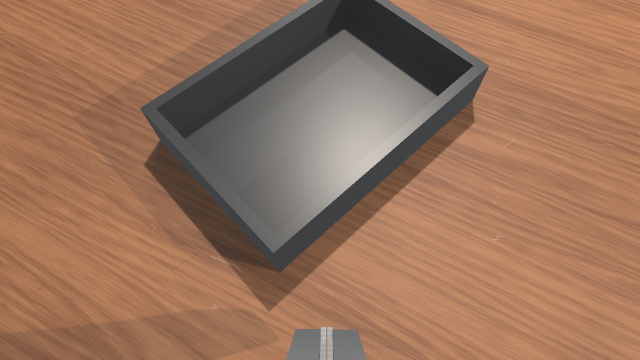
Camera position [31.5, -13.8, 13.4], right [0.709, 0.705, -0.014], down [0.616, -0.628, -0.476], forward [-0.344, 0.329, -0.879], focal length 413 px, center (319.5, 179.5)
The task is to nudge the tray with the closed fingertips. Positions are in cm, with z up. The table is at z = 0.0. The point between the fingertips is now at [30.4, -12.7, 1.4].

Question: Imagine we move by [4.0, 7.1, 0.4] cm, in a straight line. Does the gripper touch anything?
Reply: No
